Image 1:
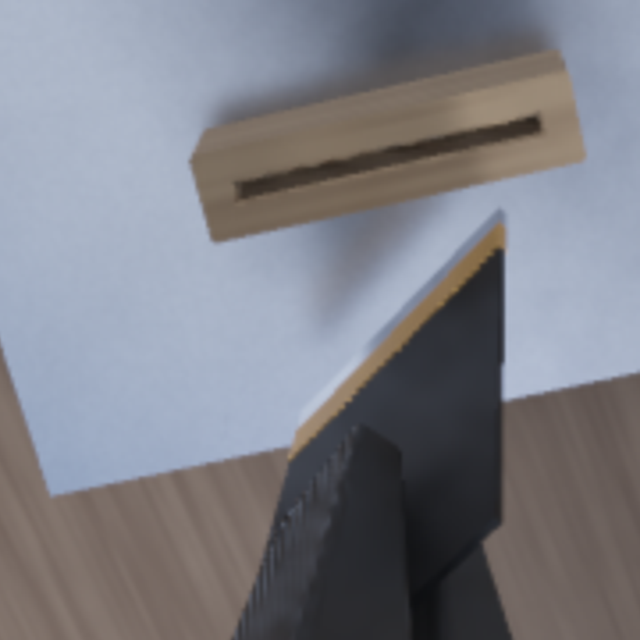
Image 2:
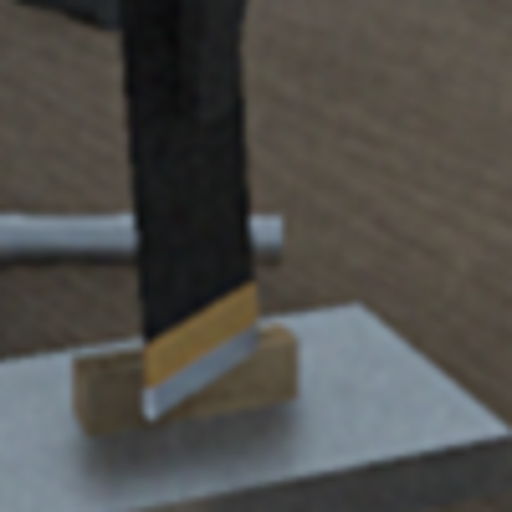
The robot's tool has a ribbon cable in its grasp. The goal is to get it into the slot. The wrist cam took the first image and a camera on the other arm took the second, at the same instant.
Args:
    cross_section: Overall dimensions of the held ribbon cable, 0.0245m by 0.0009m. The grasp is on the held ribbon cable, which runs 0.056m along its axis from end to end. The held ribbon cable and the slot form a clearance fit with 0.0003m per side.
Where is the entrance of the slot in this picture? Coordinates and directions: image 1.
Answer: [387, 158]
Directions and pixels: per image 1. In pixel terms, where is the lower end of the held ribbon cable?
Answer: [401, 315]
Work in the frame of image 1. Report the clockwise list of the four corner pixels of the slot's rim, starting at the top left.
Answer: [234, 184], [538, 115], [542, 133], [238, 201]
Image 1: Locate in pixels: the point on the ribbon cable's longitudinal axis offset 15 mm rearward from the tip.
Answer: [390, 383]
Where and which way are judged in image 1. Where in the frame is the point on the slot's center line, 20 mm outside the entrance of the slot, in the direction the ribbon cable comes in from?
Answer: [382, 231]
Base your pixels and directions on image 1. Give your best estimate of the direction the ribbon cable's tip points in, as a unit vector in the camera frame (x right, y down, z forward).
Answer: [0.06, -0.34, 0.94]
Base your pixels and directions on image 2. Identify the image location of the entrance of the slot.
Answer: [187, 348]
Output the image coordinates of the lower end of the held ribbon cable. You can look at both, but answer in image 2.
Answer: [205, 381]
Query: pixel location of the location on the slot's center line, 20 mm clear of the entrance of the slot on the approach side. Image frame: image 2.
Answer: [184, 213]
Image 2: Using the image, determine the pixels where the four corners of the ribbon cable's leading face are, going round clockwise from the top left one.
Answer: [148, 416], [253, 347], [259, 348], [153, 418]
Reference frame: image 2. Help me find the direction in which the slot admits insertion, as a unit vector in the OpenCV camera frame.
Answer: [-0.02, 0.96, 0.27]
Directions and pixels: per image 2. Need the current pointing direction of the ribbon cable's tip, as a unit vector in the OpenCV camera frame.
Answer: [0.02, 0.96, 0.29]
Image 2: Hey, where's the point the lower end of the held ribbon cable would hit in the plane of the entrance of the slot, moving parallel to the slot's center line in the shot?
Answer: [205, 385]
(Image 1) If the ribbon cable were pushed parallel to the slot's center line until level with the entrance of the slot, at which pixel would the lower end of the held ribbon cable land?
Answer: [401, 312]
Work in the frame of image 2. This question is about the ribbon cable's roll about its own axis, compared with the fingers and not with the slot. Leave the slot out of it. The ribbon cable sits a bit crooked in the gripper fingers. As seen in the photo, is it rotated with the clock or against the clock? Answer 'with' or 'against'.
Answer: with
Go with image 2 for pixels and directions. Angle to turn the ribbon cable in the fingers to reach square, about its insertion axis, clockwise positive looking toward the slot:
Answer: -6°
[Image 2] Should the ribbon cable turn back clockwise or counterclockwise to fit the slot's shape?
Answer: clockwise
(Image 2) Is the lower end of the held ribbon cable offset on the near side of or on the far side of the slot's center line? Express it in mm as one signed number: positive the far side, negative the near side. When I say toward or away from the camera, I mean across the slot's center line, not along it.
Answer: -12.9
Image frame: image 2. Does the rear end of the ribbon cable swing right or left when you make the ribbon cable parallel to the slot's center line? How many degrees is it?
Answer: 3 degrees right
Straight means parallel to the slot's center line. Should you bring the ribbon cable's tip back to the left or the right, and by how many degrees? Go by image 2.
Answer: The left, 3°
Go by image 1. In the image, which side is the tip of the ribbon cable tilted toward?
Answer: Right
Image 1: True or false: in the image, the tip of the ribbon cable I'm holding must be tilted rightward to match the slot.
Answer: False
